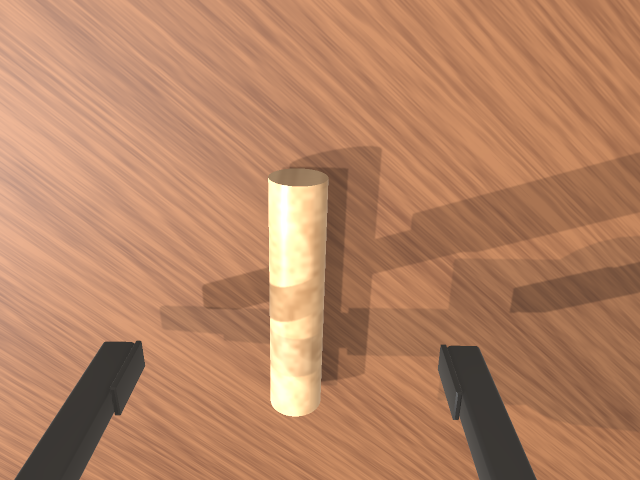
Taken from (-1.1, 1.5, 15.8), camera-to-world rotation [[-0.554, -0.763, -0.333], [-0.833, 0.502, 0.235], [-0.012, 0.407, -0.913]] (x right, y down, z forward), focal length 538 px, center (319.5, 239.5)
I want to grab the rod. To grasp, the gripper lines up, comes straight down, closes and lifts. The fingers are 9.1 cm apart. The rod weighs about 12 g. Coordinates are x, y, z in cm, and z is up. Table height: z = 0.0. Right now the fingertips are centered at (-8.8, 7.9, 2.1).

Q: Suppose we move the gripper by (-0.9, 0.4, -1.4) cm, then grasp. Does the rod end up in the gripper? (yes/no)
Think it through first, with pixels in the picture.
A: Open fingertips: (165, 350) and (433, 354)
Their height above the table: 0.7 cm
Way in: clear.
The fingers overlap it by 1.0 cm from their tips.
Width at the pads: 1.7 cm
Once gripped, the pads press on it head-on.
Weight: about 12 g
Center of mass: (296, 298), 2.2 cm horizontally from the middle of where it's gripped
The pads can hold that.
Answer: yes

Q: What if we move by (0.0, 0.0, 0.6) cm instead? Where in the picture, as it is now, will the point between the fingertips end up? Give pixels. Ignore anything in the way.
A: (289, 366)

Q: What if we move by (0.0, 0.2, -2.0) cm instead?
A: (289, 322)
